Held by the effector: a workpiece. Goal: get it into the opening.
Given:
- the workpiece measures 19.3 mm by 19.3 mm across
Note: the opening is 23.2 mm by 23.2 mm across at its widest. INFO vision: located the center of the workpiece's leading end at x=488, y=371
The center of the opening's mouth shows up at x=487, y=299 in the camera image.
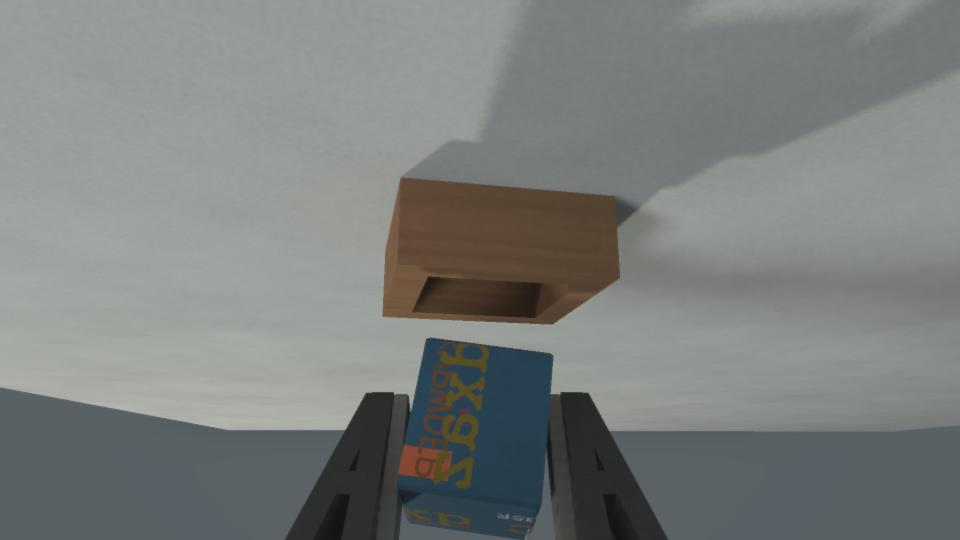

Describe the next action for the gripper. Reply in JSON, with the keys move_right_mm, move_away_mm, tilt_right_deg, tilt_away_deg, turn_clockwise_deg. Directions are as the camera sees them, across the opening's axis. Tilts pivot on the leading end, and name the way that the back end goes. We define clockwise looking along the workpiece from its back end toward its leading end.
{"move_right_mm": 0.0, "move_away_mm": 0.2, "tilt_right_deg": 8, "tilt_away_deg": 18, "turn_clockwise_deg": 12}
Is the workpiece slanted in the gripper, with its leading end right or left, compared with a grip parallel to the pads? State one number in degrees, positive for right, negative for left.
8
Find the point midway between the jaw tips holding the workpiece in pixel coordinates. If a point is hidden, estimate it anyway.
x=477, y=404
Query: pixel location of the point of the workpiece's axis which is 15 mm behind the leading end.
x=475, y=462
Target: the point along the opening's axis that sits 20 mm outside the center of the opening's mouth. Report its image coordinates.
x=488, y=421
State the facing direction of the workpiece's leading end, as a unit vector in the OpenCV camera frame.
[0.13, -0.81, 0.56]
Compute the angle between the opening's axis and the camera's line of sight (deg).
75
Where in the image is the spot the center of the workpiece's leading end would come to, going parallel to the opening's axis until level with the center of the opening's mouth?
x=487, y=299
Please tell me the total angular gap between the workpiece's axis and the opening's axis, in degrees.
19
